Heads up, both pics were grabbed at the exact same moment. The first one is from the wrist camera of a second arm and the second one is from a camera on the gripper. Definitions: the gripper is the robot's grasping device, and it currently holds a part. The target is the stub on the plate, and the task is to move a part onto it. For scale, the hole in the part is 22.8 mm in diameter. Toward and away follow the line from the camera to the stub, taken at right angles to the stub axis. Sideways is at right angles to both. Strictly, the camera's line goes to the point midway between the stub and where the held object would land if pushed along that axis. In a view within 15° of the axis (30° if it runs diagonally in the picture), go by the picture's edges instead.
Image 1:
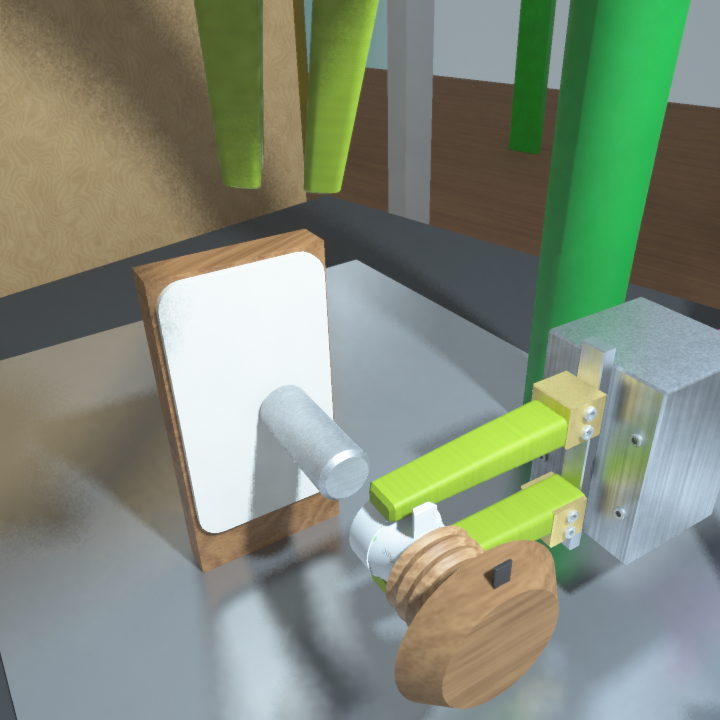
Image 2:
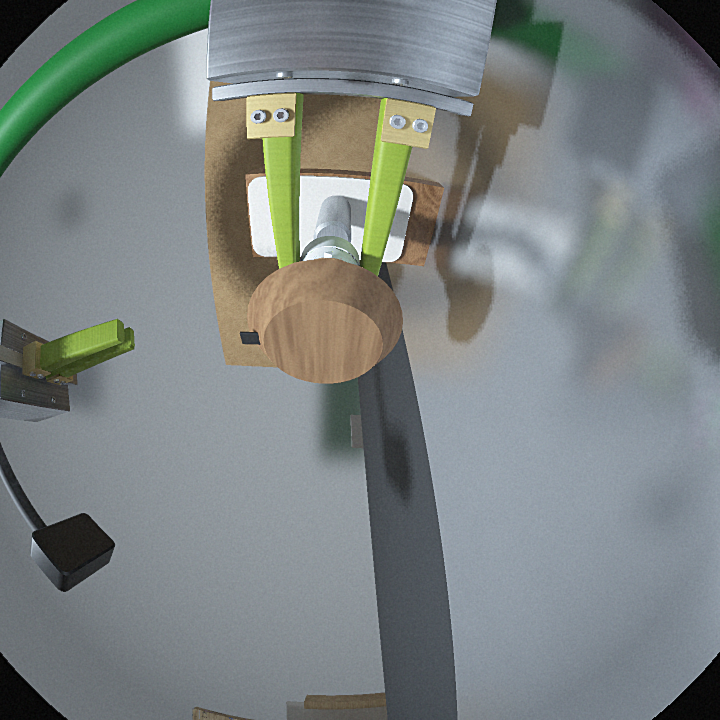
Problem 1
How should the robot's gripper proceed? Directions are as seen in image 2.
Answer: It's lined up and straight, so push it straight on.
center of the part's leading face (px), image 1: (386, 521)
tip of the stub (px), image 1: (347, 478)
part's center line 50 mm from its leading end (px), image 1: (482, 627)
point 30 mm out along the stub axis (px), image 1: (392, 527)
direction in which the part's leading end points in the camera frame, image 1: [-0.51, -0.43, 0.74]
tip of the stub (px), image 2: (332, 239)
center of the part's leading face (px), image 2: (329, 262)
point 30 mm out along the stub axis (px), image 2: (329, 265)
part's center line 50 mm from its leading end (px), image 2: (324, 330)
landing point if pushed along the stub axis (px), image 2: (332, 239)
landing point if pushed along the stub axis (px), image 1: (347, 478)
